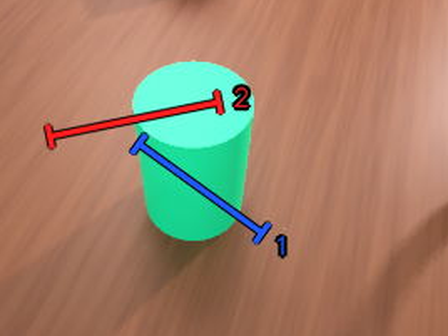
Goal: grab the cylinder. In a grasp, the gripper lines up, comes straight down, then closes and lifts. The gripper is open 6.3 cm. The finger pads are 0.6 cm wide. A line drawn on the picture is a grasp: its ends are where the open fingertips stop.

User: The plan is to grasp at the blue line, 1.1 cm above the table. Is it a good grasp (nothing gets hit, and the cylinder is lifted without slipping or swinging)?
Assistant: Yes
